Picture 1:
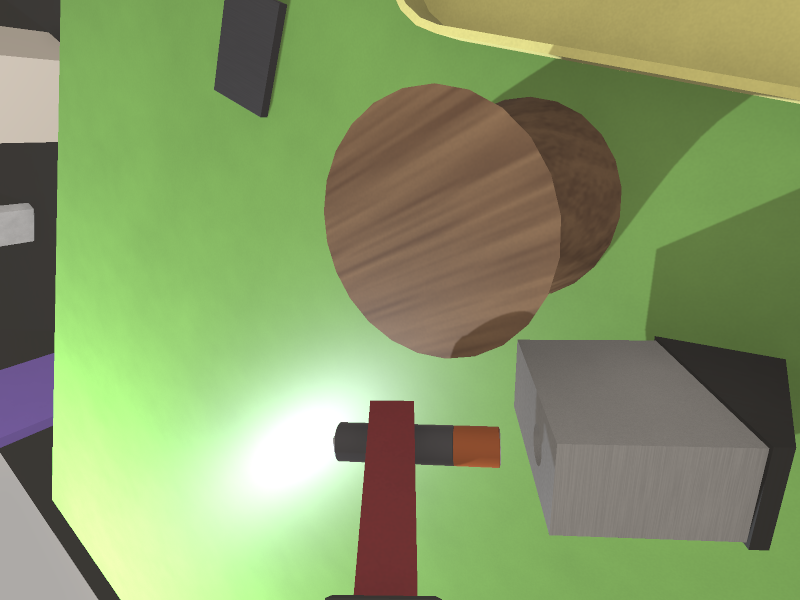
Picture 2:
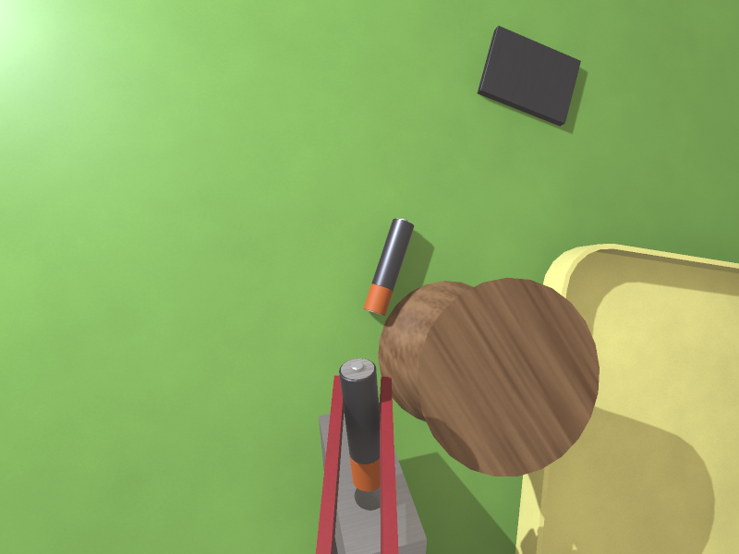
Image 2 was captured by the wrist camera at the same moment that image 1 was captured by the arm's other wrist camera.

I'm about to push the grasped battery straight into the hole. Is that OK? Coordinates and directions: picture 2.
Not yet. Tilt the grasped battery's rear end 3° right and 4° toward the camera, pivoting on its tip. Shift the grasped battery 0.8 mm away from the camera. Then push it straight in.
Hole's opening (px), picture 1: (537, 444)
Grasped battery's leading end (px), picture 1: (500, 447)
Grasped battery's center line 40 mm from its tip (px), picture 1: (352, 441)
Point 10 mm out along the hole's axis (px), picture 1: (498, 443)
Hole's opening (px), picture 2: (370, 495)
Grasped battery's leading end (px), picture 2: (368, 478)
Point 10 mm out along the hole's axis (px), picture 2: (370, 475)
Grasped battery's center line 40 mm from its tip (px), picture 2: (358, 379)
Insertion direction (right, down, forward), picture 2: [0.02, 0.87, 0.49]
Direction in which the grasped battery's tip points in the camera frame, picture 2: [0.07, 0.90, 0.44]
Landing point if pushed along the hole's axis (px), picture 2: (369, 497)
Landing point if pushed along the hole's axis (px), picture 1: (537, 447)
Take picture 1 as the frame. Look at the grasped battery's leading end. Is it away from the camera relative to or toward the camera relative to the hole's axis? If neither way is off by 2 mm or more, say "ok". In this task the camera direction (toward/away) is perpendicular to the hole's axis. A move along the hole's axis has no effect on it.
ok
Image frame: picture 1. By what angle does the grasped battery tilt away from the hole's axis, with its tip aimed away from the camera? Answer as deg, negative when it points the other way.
-5
